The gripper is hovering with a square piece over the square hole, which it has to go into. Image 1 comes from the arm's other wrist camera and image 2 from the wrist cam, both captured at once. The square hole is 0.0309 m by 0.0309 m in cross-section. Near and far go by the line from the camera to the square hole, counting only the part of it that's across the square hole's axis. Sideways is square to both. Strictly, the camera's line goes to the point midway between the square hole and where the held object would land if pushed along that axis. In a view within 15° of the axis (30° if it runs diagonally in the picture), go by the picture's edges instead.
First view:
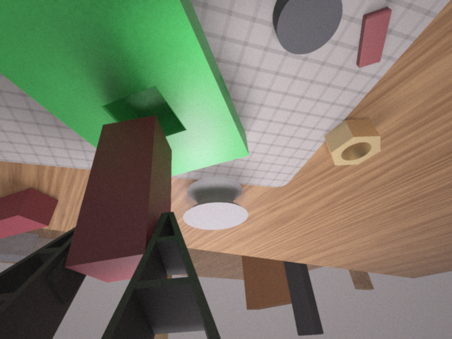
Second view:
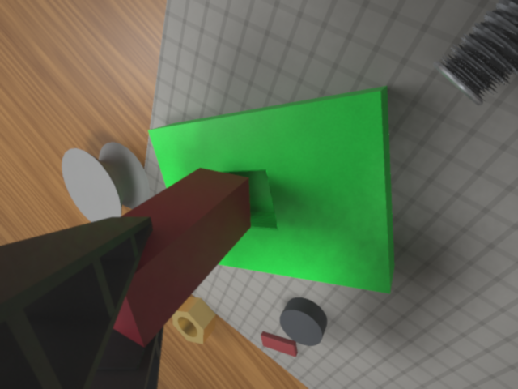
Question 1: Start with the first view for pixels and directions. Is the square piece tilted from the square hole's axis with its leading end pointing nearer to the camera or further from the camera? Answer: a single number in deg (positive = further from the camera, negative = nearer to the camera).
+2.3
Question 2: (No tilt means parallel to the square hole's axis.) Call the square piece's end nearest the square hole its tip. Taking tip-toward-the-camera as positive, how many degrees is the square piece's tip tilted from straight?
-2.3 degrees
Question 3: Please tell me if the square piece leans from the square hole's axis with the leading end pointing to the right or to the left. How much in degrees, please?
Left, 2.9°
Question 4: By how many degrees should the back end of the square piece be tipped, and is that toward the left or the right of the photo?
2.9°, toward the left.
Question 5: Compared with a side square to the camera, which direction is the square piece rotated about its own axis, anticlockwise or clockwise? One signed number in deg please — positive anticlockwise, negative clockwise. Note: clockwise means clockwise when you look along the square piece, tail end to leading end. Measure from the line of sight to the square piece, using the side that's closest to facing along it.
+27.2
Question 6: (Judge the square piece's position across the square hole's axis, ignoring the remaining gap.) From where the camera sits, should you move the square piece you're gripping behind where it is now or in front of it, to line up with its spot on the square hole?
In front
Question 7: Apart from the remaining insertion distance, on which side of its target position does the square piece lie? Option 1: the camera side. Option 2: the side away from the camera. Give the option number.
2
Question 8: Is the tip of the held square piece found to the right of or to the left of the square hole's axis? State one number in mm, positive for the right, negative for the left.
-1.2
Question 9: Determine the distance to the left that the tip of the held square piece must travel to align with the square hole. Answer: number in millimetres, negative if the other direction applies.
-1.2
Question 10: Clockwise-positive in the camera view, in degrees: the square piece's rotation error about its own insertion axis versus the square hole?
13.1°
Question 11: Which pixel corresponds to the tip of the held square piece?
(140, 138)
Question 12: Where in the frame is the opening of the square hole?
(146, 118)
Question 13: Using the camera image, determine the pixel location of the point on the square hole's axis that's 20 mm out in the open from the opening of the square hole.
(141, 146)
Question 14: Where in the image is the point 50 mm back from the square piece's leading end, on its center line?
(129, 223)
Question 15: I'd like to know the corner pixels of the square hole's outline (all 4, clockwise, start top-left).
(102, 106), (155, 87), (185, 129), (140, 143)
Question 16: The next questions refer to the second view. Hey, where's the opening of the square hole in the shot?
(244, 200)
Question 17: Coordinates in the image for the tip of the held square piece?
(225, 197)
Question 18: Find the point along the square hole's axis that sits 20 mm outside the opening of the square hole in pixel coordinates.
(222, 218)
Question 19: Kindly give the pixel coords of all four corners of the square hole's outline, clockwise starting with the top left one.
(213, 173), (265, 170), (276, 229), (227, 225)
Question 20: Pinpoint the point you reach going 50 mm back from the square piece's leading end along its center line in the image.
(148, 262)
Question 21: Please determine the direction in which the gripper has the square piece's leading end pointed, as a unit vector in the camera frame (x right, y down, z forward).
[0.47, -0.45, 0.76]
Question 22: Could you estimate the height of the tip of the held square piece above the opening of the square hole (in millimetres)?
9.0 mm
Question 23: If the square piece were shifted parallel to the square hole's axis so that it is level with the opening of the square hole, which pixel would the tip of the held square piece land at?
(235, 190)
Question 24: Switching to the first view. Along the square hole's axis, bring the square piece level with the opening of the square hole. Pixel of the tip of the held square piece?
(142, 126)
